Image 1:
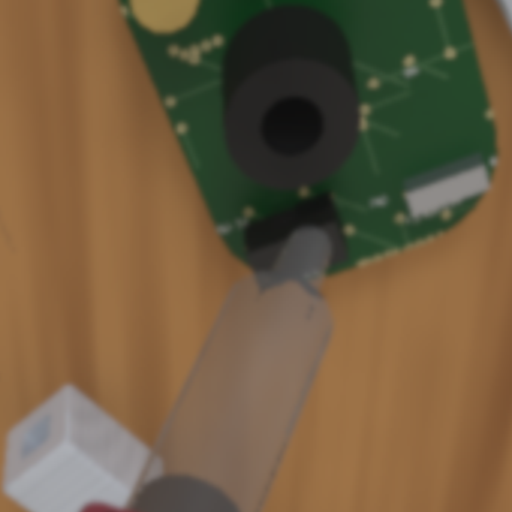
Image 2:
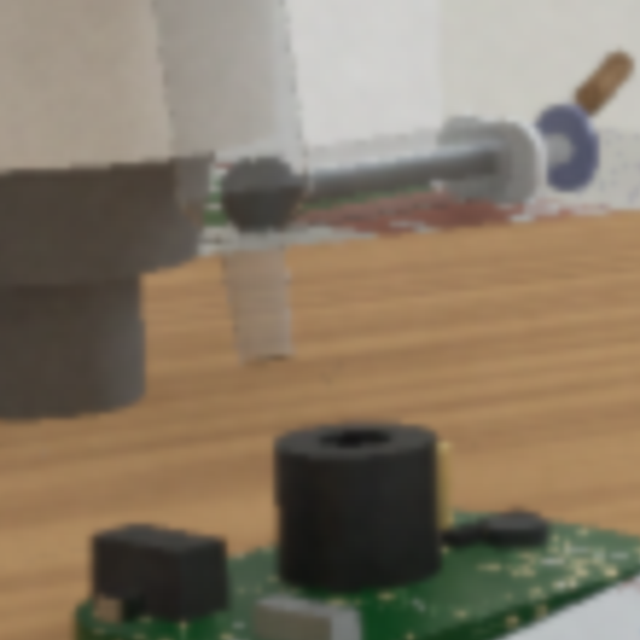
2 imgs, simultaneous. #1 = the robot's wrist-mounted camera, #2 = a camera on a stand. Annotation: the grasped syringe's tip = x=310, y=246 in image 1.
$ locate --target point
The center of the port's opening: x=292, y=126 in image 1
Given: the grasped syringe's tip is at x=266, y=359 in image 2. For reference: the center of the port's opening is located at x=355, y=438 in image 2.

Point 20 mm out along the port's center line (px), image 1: x=303, y=236
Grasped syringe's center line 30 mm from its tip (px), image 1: x=233, y=420
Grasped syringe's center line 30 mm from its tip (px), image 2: x=221, y=12
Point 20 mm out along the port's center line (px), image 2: x=348, y=209
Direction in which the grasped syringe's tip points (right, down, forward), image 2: [0.15, 0.98, -0.15]
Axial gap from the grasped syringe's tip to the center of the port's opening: 8.2 mm
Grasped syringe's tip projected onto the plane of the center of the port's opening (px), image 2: x=269, y=455
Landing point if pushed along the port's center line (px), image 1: x=305, y=203
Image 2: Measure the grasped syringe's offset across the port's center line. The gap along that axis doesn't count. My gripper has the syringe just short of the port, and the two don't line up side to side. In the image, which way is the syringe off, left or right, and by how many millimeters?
Left, 7.3 mm
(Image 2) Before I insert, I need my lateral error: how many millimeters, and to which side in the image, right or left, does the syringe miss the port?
7.3 mm, left
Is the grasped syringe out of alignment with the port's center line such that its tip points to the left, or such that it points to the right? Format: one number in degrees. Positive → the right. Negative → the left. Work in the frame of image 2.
6
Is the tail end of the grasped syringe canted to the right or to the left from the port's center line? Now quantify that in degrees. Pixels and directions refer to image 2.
Left, 6°
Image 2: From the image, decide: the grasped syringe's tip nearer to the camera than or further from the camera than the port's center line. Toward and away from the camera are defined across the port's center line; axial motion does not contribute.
Nearer
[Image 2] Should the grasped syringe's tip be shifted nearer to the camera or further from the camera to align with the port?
Further
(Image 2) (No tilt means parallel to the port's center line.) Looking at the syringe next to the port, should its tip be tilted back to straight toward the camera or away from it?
Its tip should be tilted back away from the camera.
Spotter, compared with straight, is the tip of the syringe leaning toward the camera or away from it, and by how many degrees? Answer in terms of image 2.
Toward the camera, 16°
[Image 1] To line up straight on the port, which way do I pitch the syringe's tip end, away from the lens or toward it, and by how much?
Toward the lens, 4°
